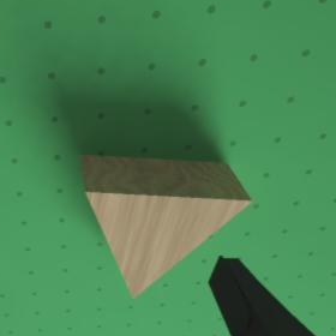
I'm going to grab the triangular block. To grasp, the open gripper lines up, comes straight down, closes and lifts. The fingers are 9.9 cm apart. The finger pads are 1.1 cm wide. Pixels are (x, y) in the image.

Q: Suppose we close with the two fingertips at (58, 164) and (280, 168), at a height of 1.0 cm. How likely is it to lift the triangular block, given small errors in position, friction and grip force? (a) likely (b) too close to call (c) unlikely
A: b
